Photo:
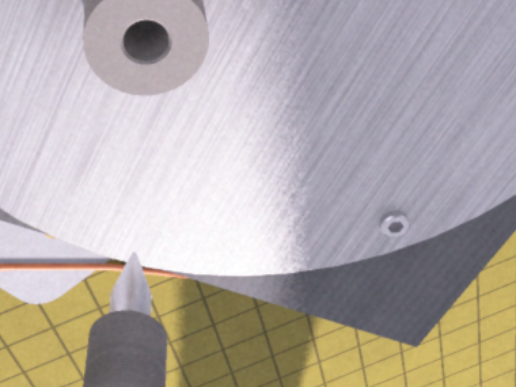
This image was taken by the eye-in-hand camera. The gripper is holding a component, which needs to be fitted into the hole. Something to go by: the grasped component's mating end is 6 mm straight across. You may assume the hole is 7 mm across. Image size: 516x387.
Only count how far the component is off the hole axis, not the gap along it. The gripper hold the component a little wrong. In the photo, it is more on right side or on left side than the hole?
Left side
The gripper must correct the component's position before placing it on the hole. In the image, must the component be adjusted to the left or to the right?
To the right
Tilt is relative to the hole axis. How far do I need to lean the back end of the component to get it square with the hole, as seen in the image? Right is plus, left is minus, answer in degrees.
4.3°
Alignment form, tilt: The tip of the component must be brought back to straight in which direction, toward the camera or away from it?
The tip must be brought back 1.5° away from the camera.
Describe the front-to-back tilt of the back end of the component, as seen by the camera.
Leaning away from the camera
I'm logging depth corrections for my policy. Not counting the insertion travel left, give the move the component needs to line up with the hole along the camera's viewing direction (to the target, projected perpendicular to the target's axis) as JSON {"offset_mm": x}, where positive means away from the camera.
{"offset_mm": -26.0}
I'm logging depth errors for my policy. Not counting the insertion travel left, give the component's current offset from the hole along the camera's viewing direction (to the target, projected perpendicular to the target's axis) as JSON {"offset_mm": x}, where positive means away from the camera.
{"offset_mm": 26.0}
